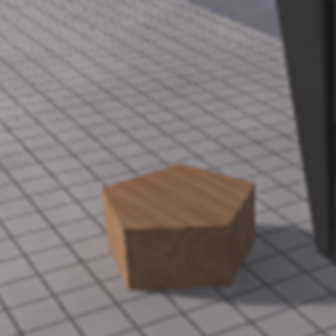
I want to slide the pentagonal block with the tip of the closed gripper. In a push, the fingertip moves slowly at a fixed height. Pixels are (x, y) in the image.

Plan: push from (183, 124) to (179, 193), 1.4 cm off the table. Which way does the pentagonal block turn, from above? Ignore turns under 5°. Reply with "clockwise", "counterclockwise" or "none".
none
